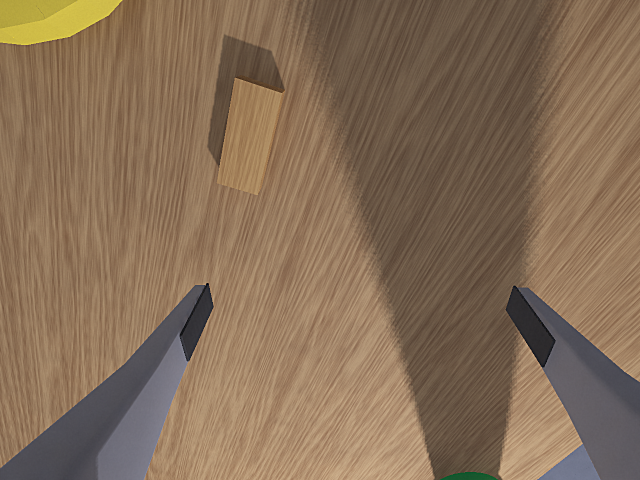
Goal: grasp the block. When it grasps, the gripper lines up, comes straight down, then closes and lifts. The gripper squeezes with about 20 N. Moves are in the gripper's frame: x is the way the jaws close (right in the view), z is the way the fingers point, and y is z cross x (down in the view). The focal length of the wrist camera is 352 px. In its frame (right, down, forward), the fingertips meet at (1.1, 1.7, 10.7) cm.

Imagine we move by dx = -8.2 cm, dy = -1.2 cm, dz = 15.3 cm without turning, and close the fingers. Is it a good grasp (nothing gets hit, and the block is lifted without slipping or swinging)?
Yes

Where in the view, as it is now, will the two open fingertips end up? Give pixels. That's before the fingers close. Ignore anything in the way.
(157, 137) and (290, 135)
